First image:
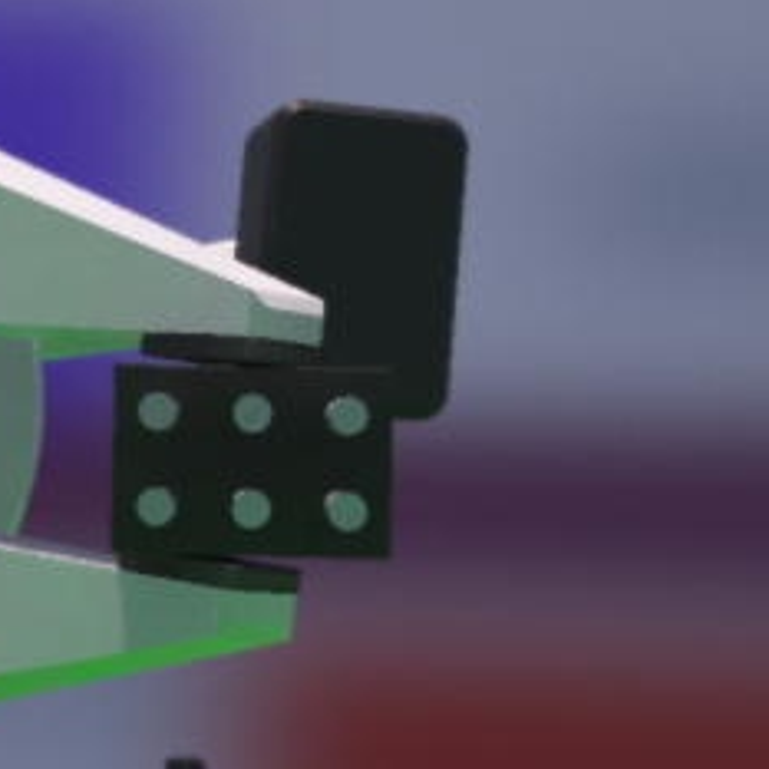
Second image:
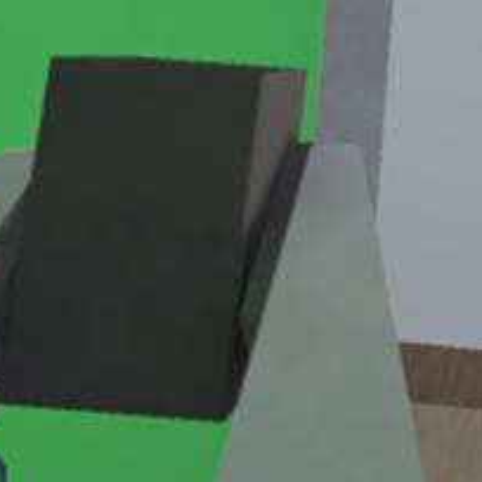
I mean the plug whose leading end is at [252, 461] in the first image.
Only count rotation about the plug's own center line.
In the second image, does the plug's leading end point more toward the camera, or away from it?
away

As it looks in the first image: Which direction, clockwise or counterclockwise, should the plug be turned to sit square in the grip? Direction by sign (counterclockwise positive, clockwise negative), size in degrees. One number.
-5
